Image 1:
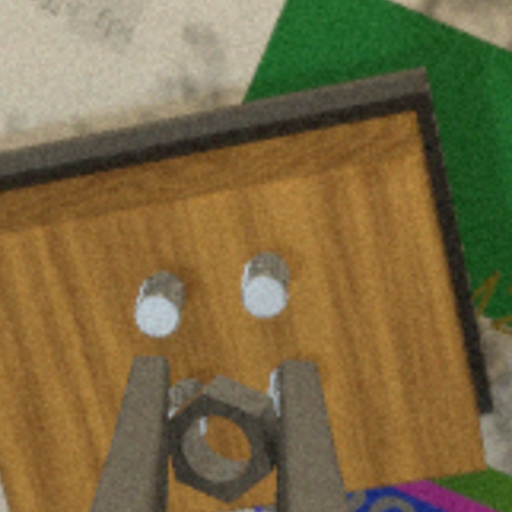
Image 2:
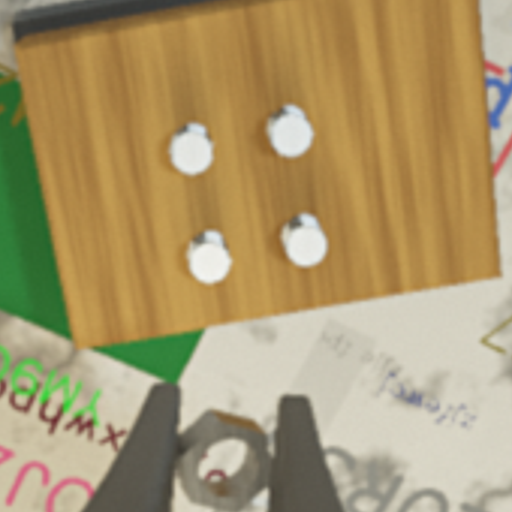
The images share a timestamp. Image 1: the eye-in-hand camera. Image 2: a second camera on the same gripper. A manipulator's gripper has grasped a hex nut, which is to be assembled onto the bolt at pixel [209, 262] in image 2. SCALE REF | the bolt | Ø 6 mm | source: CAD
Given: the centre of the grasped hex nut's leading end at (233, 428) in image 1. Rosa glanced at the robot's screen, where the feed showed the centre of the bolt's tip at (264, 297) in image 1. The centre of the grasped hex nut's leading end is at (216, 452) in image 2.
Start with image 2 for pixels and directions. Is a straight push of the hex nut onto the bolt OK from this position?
Not yet. Swing the hex nut's back end 14 degrees left and 2 degrees toward the top of the picture, pivoting on its leading end. Shift the hex nut 9.0 mm toward the top of the picture. Then guide it straight on.
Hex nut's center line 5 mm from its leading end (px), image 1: (216, 448)
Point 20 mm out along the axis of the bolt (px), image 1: (255, 358)
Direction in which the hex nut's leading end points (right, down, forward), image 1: [0.35, -0.22, 0.91]
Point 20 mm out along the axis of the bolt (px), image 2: (212, 293)
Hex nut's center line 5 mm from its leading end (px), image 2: (228, 468)
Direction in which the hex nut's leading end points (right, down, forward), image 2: [-0.23, -0.42, 0.88]
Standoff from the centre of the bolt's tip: 58.2 mm
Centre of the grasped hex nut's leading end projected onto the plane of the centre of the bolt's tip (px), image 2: (206, 324)
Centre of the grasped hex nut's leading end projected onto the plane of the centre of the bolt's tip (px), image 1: (264, 230)
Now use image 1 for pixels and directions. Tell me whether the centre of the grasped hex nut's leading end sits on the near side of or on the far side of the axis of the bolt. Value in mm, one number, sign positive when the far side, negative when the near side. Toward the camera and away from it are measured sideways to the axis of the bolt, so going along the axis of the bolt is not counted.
-8.9
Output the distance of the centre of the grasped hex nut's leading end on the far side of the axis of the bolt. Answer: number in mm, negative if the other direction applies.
-8.9
